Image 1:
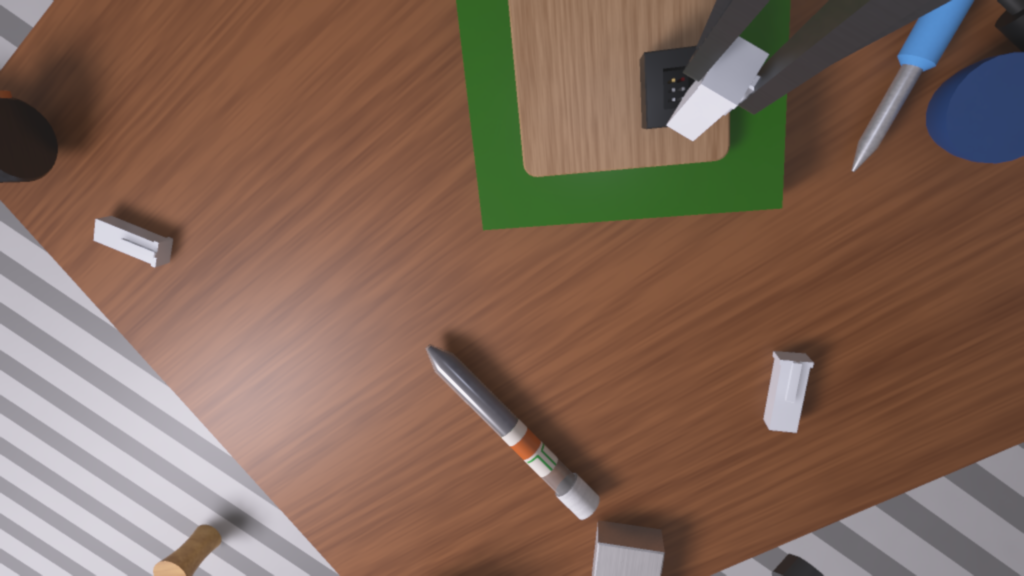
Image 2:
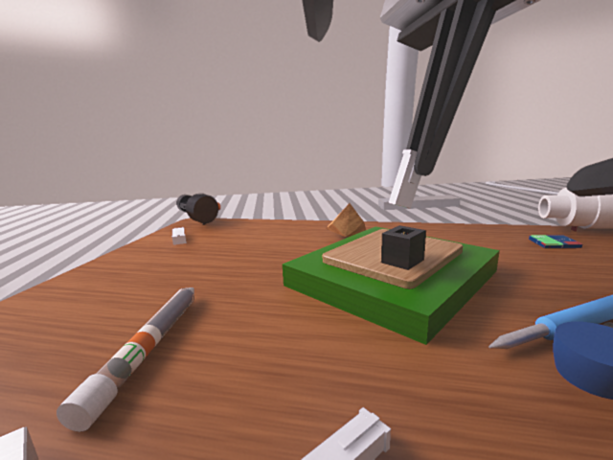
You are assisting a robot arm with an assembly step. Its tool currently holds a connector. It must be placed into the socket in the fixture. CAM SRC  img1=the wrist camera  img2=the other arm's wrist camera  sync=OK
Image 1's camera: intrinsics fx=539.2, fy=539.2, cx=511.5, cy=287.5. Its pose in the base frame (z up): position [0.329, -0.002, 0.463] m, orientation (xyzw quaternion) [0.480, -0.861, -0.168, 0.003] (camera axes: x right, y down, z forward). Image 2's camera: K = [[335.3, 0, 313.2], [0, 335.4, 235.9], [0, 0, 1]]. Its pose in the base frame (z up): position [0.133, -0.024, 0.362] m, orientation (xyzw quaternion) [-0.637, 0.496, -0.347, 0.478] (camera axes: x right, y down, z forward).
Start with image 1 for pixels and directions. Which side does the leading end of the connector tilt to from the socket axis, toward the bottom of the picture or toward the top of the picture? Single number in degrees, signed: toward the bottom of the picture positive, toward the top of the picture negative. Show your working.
Leading end at [689, 116]
20 mm back along its center line: [718, 86]
If it were straight, that would be at [704, 115]
The difference has a component of 29.4 px toward the top of the picture
At about 5.14 px/mm, that's 29.4 / 5.14 = 5.7 mm
Its rear end leans asin(5.7 / 20) = 17° that way, so its leading end points toward the bottom of the picture
=> +17

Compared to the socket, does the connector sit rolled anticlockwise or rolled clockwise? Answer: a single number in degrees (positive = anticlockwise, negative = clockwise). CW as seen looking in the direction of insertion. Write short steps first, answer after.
Across its leading end, its midline runs from [676, 108] to [703, 124]
Matched to the socket, that would run from [674, 117] to [705, 115]
So it's rolled about 36° clockwise
=> -36

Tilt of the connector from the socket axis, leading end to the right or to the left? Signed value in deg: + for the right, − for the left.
-7

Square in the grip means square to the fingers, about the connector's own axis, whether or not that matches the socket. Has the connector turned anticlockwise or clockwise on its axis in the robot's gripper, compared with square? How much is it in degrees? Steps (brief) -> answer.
Across its leading end, its midline runs from [676, 108] to [703, 124]
Square in the fingers, that would run from [676, 108] to [703, 124]
So it's rolled about 0°
=> 0 degrees

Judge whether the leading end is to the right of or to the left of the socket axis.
Right

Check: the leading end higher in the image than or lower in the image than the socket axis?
Lower
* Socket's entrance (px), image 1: [679, 87]
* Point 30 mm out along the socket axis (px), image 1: [698, 79]
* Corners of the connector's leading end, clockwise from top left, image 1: [687, 91], [713, 106], [692, 141], [666, 125]
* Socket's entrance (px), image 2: [404, 231]
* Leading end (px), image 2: [399, 205]
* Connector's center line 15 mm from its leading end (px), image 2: [408, 178]
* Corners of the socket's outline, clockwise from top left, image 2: [393, 232], [402, 228], [415, 230], [406, 234]
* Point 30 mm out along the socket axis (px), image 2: [407, 178]
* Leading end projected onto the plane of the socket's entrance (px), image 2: [398, 234]
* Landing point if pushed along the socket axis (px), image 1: [680, 116]

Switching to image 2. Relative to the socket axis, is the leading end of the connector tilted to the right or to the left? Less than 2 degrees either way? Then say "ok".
Left

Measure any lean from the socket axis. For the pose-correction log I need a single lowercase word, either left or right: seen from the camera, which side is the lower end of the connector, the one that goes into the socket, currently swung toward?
left
